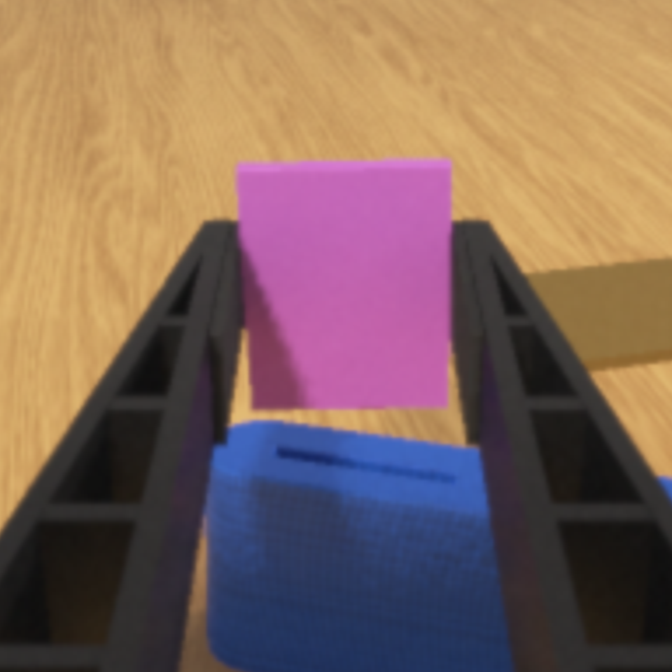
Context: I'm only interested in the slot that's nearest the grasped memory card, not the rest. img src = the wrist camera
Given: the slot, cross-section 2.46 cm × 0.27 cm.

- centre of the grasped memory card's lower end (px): (349, 405)
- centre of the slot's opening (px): (363, 464)
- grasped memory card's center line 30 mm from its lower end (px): (343, 180)
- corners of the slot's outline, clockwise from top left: (277, 446), (456, 473), (452, 482), (270, 455)
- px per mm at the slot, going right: 7.6
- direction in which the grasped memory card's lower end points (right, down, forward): [0.02, 0.88, 0.48]

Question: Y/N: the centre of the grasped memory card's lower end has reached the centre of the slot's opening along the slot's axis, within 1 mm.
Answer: no
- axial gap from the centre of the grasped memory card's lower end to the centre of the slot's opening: 12.7 mm
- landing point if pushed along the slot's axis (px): (347, 496)
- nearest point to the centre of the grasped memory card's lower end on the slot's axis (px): (365, 376)
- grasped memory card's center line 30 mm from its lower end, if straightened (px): (355, 169)

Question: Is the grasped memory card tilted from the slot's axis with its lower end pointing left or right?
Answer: right

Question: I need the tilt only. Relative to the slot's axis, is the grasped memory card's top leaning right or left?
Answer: left

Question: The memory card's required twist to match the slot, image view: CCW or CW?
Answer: CW

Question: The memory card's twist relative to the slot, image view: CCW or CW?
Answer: CCW

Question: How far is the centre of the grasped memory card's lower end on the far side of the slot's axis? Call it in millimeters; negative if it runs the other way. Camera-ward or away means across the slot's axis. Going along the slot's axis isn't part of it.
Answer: -8.6

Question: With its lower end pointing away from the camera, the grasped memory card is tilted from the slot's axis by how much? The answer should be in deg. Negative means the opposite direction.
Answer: 7

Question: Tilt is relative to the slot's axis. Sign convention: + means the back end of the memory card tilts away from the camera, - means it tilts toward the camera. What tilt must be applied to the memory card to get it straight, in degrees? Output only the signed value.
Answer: +7
